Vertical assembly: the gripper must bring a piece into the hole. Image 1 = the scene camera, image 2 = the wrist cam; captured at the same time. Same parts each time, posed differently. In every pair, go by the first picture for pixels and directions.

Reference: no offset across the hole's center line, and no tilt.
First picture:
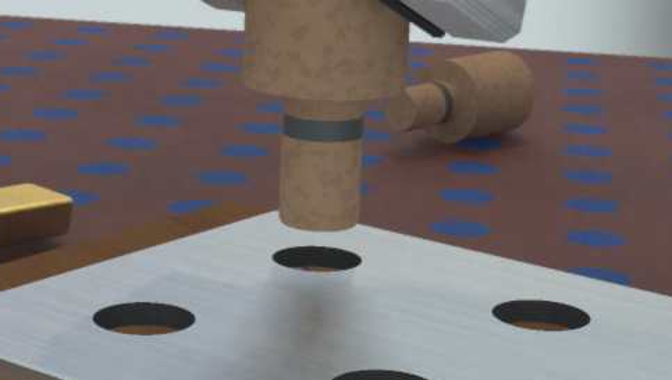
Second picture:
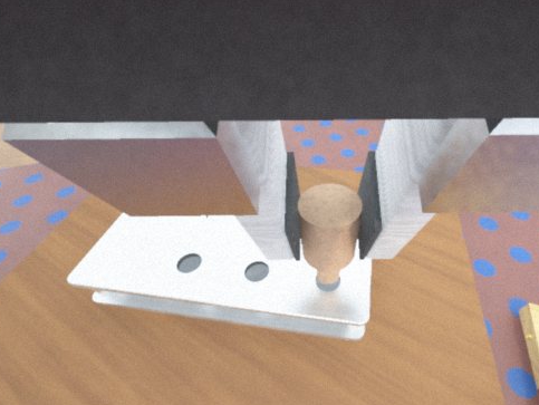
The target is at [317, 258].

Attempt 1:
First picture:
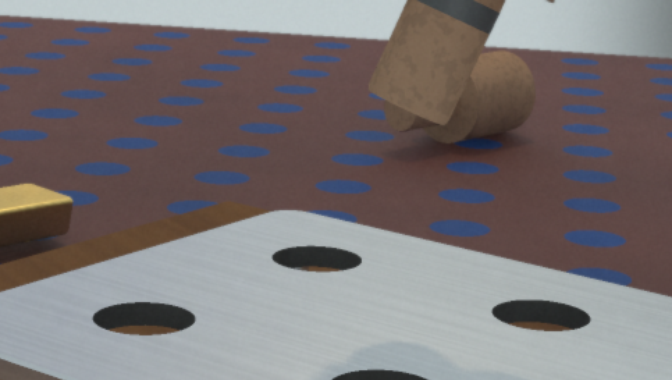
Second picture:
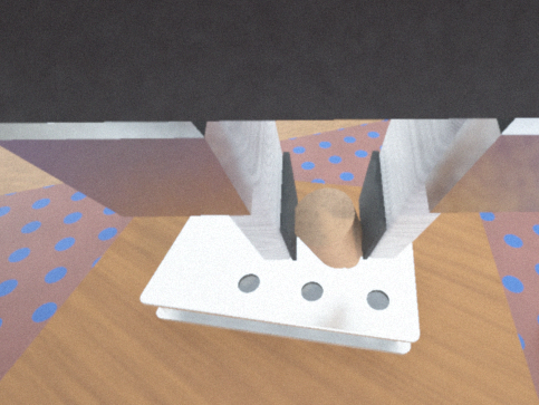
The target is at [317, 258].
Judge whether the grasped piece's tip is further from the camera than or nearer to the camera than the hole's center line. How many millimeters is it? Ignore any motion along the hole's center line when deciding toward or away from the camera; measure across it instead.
nearer, 15 mm

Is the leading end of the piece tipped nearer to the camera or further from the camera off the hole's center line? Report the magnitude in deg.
nearer, 7°

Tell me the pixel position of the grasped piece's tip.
[406, 107]

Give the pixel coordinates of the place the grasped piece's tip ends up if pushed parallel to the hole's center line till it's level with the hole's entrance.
[395, 297]

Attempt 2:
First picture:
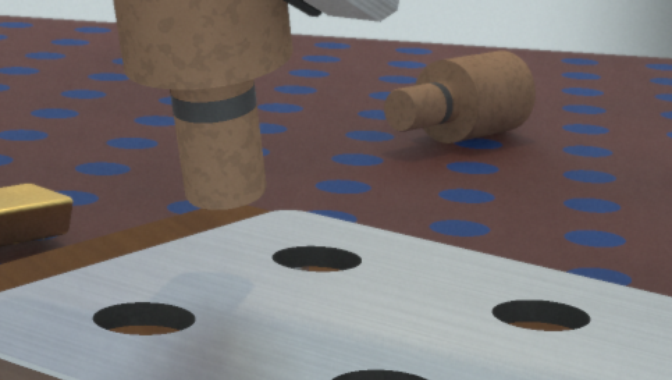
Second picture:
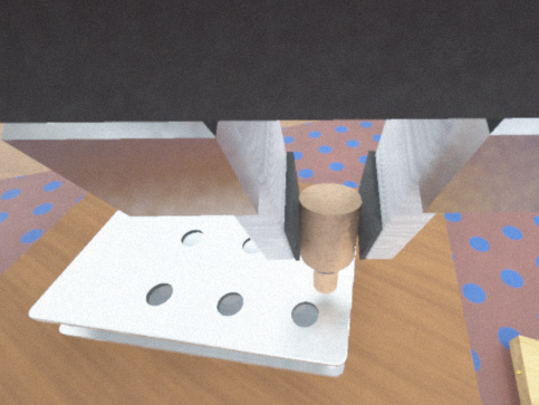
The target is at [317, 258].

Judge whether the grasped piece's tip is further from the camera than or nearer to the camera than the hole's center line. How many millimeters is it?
nearer, 3 mm

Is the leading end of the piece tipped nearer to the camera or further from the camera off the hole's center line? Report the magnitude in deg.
further, 10°

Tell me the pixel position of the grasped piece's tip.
[226, 193]

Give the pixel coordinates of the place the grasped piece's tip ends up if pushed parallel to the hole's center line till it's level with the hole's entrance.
[224, 263]

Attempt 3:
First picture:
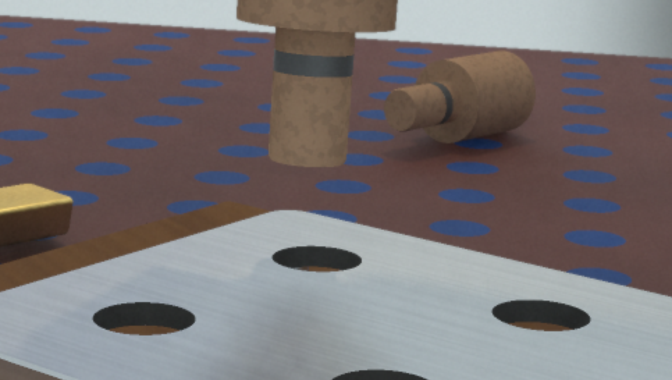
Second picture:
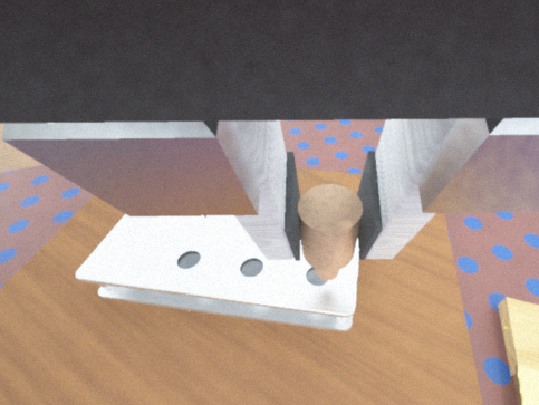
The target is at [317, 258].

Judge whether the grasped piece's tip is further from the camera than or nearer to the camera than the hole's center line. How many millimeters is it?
further, 6 mm

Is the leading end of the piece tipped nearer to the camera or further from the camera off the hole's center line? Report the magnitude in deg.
nearer, 3°

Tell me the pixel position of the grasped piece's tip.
[307, 160]

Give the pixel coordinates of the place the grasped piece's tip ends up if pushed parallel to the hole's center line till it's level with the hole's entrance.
[303, 244]
